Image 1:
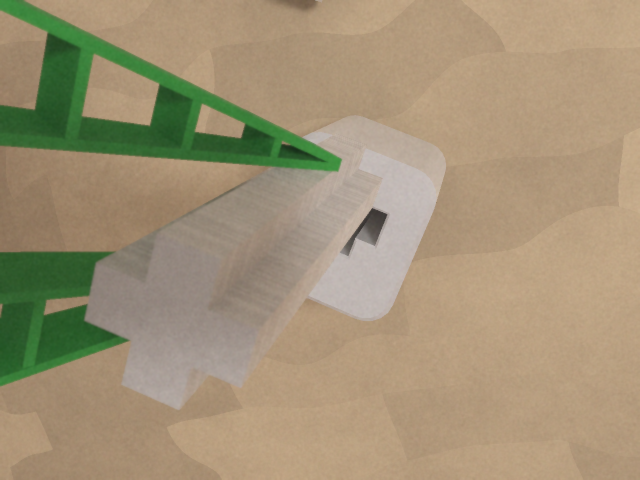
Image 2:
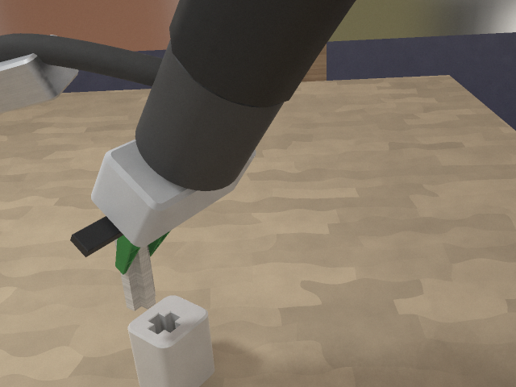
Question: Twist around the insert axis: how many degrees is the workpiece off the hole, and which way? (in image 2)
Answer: 2°, counterclockwise
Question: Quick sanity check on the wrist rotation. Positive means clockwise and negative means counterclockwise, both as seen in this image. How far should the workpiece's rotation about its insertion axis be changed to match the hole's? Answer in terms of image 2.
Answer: 2°
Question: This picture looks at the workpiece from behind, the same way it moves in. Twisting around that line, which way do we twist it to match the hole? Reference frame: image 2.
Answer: Clockwise.
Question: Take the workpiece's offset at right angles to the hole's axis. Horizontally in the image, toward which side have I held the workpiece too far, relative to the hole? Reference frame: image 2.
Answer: The left.
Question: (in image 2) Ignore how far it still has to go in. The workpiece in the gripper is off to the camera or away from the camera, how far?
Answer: To the camera, 11.8 mm.
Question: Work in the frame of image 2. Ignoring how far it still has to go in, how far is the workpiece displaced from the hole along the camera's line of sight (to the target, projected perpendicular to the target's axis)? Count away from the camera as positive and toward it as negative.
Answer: -11.8 mm
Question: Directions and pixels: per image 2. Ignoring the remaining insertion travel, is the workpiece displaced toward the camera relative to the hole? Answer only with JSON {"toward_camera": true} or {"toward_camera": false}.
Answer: {"toward_camera": true}
